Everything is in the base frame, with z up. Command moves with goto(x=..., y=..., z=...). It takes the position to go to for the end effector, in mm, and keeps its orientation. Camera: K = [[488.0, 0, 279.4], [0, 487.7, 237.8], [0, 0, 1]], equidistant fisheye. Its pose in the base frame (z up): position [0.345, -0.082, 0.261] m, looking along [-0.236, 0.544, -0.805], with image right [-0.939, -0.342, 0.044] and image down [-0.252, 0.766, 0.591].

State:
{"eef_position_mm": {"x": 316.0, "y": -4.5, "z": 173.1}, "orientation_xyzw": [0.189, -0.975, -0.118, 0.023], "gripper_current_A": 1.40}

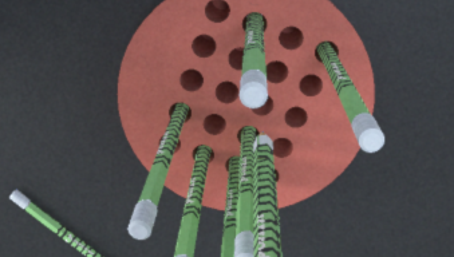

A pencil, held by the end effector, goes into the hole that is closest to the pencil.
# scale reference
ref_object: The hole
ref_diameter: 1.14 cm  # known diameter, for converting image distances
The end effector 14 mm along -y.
goto(x=316.0, y=-18.5, z=173.1)
